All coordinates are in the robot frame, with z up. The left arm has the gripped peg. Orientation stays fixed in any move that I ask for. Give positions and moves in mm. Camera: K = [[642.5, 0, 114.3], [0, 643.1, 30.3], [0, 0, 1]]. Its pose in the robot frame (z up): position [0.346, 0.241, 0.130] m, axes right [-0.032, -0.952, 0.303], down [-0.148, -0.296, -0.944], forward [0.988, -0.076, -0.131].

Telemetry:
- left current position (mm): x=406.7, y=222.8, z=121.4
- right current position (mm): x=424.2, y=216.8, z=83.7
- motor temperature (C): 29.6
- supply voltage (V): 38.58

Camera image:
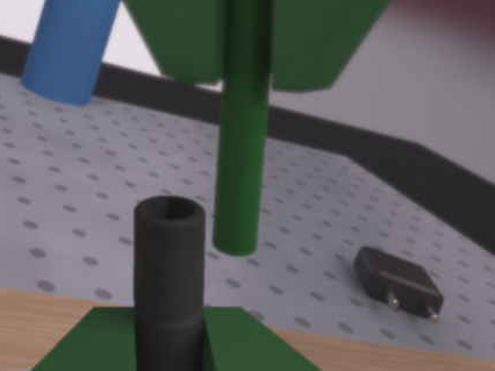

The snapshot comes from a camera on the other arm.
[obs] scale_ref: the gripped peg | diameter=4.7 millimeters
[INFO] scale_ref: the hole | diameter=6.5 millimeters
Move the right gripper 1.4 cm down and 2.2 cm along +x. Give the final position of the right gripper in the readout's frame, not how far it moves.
x=446.2, y=216.8, z=69.7
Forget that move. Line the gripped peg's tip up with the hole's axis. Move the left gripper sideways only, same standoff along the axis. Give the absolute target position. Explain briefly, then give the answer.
Now at x=406.7, y=222.8, z=121.4
Move by x=12.4, y=5.1, z=-1.6
x: 406.7 + 12.4 = 419.1
y: 222.8 + 5.1 = 227.9
z: 121.4 - 1.6 = 119.8
Answer: x=419.1, y=227.9, z=119.8
